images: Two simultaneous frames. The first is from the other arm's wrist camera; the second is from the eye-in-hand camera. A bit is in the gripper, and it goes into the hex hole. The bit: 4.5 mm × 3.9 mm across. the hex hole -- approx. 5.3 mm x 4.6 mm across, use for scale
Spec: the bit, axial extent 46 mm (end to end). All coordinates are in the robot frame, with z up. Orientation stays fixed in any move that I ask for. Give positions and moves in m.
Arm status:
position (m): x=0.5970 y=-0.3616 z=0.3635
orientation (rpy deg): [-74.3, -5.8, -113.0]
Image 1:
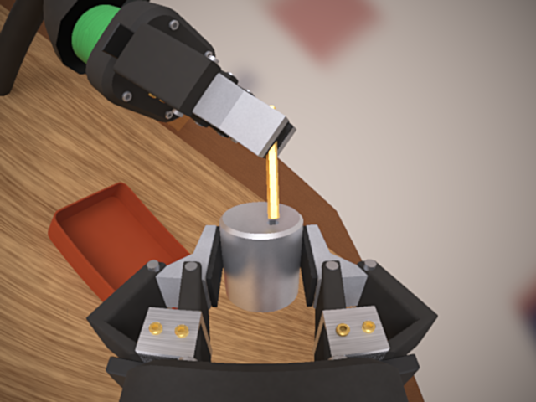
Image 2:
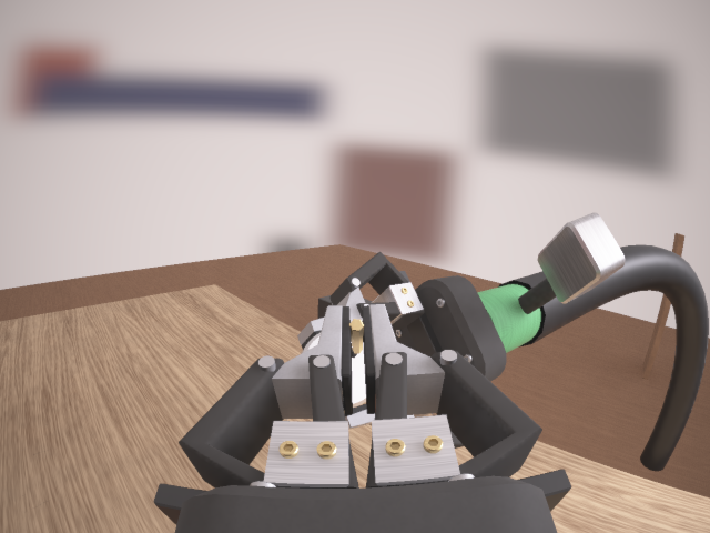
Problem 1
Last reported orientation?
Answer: [-74.3, -5.8, -113.0]
